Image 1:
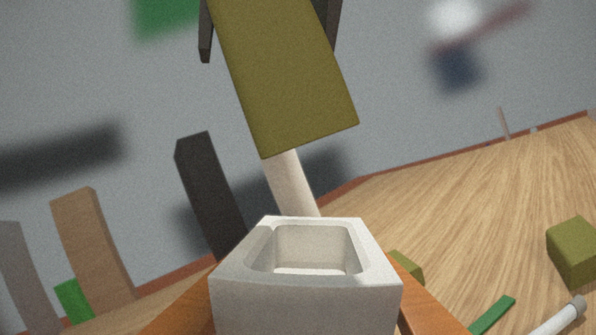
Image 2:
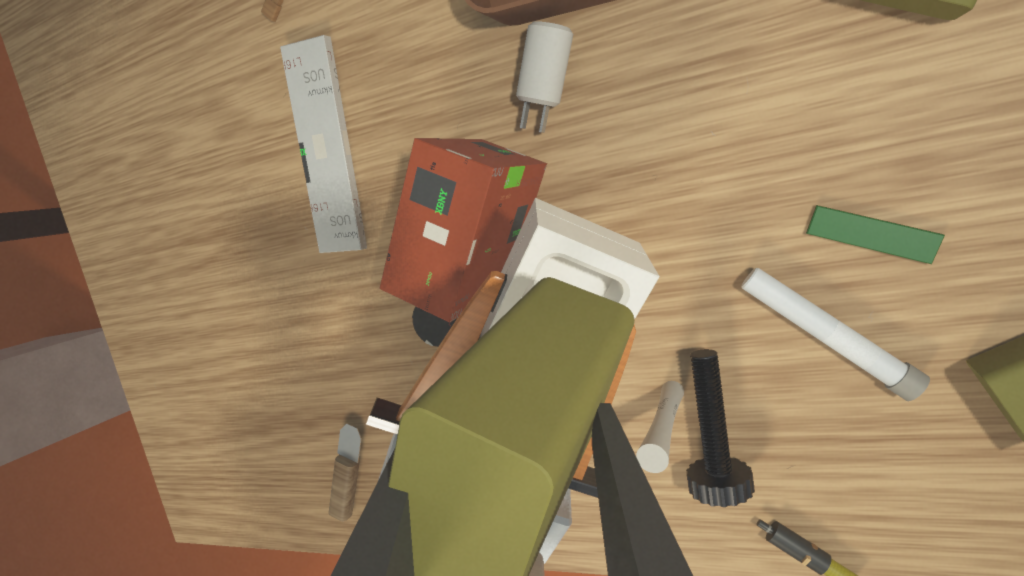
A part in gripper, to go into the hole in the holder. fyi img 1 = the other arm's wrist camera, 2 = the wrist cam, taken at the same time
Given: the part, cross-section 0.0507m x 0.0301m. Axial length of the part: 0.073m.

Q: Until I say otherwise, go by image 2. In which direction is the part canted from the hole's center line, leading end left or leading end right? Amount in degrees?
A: 21 degrees right
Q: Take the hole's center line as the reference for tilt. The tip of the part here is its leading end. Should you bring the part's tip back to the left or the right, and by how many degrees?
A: The left, 21°
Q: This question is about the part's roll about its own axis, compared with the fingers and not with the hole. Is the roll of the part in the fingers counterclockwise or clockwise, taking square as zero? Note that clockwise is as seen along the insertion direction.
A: Clockwise
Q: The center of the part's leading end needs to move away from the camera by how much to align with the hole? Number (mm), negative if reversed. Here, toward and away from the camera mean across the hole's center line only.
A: 6.9
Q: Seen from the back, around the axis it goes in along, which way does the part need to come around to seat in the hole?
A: Clockwise
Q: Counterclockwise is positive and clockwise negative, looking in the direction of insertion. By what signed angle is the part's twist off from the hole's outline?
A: +10°
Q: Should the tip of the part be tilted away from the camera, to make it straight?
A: No
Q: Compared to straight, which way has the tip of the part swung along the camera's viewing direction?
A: Away from the camera
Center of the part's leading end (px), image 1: (303, 142)
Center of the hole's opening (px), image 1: (309, 239)
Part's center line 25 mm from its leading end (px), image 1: (279, 78)
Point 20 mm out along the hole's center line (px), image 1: (310, 182)
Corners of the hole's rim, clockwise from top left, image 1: (277, 219), (346, 221), (366, 271), (245, 266)
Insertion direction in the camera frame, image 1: [-0.01, 1.00, 0.03]
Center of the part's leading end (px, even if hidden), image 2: (564, 363)
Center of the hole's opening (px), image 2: (557, 331)
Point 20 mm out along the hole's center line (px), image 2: (561, 360)
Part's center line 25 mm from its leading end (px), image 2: (536, 406)
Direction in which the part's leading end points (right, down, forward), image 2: [0.37, -0.34, 0.86]
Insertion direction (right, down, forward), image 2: [0.01, -0.41, 0.91]
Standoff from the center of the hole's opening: 33.7 mm
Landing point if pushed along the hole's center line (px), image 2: (557, 314)
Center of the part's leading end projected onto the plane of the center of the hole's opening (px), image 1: (302, 233)
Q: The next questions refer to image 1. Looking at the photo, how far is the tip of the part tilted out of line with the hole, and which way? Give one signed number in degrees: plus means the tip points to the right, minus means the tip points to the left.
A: 21°
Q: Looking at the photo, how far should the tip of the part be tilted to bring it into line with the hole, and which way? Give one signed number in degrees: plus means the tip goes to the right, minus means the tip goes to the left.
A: -21°
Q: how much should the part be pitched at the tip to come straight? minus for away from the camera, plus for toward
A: +6°
